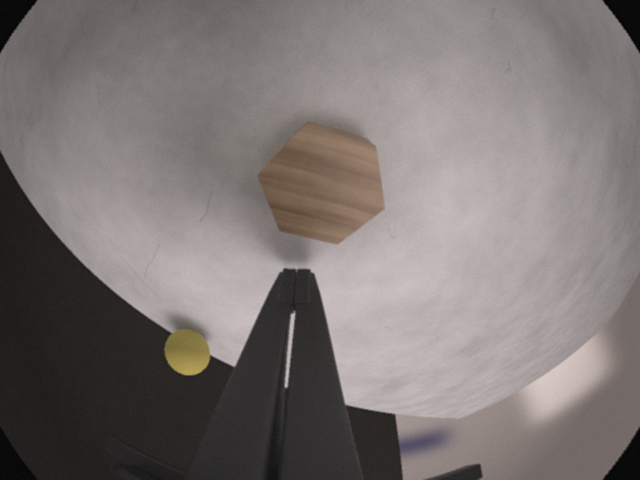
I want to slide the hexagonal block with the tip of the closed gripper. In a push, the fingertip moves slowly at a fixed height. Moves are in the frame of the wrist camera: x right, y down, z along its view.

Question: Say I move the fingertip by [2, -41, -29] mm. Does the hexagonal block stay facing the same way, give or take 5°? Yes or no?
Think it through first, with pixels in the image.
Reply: The push goes from [297, 274] to [294, 174].
In the image, it goes mostly up.
The center of mass is at [323, 183].
The push's line passes left of the center of mass.
Pushing up, left of the center of mass, turns it clockwise.
Answer: No
